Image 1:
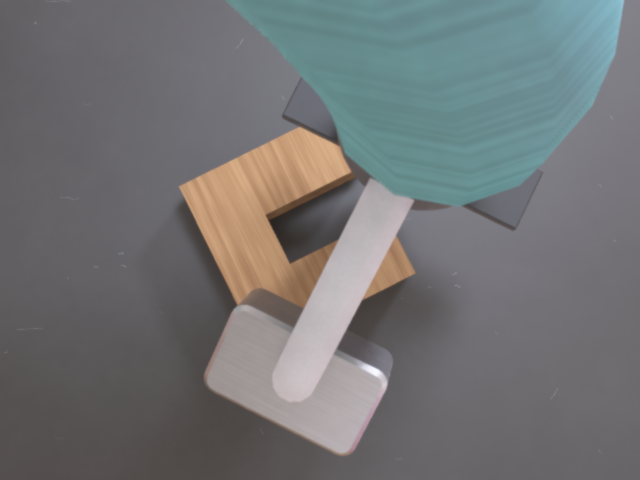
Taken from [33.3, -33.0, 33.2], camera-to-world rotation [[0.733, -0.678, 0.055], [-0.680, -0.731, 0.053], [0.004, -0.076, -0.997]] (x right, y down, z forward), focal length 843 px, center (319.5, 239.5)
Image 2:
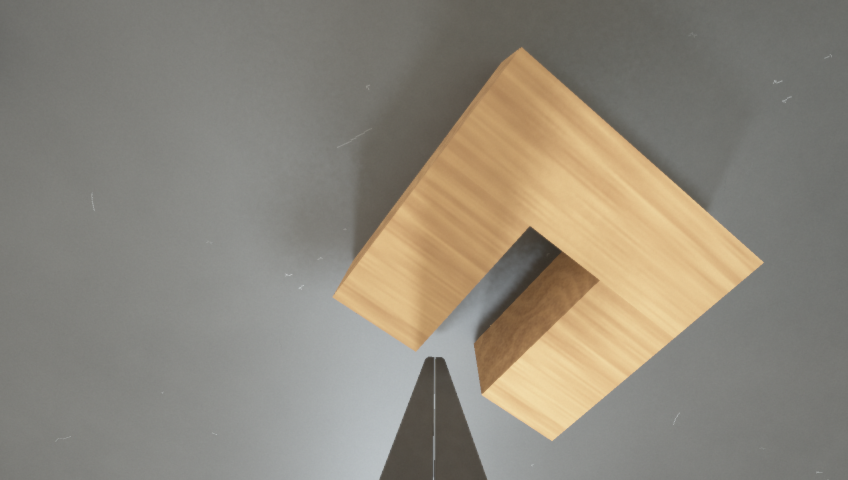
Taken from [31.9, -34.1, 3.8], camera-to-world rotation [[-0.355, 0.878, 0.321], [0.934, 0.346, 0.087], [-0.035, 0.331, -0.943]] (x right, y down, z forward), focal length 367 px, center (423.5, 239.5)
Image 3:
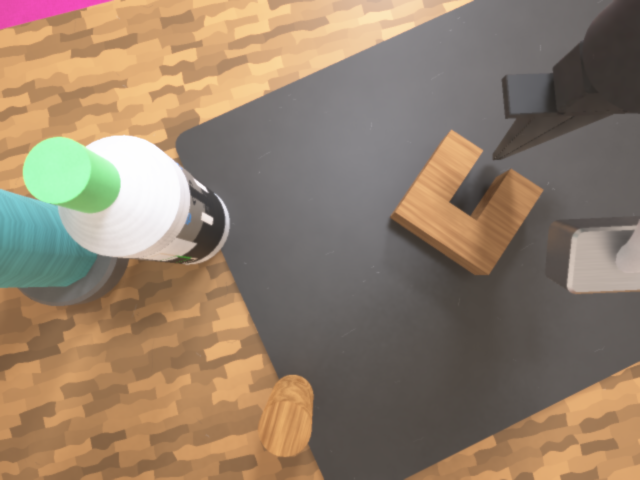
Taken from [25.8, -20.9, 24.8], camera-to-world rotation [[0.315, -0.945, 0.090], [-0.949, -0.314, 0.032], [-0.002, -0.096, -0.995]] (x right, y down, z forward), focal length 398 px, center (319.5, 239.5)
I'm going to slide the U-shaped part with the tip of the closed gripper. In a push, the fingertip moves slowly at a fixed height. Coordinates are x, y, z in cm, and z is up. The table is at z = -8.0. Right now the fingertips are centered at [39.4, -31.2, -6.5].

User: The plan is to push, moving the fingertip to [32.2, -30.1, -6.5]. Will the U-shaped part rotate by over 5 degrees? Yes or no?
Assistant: Yes
